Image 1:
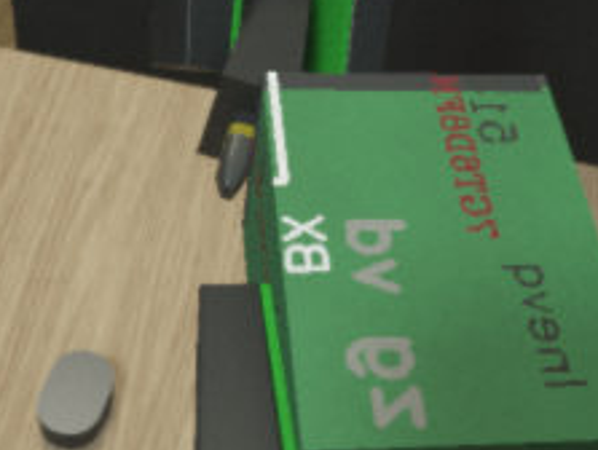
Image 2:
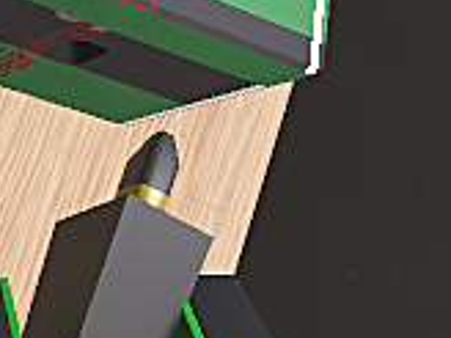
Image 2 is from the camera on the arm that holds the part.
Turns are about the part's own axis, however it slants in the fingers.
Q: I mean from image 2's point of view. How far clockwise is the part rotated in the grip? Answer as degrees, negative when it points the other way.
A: 11.5
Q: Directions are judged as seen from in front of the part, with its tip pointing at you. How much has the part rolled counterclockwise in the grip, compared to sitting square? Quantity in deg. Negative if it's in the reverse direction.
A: 11.5
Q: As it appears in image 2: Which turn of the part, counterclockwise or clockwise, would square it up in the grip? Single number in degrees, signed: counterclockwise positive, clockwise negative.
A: 11.5
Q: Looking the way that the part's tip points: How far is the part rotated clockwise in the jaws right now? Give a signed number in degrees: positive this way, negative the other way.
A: 11.5
